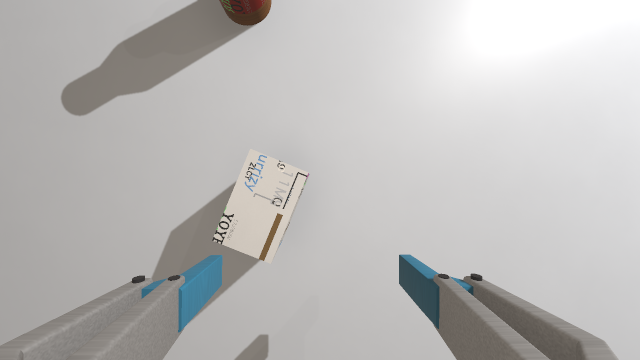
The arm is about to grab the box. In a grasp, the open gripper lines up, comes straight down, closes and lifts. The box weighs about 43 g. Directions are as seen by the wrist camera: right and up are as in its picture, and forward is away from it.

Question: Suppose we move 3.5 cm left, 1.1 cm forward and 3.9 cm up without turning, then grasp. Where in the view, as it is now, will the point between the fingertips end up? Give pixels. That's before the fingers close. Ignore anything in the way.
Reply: (258, 204)

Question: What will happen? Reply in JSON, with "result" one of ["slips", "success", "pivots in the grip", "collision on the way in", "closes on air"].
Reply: {"result": "closes on air"}
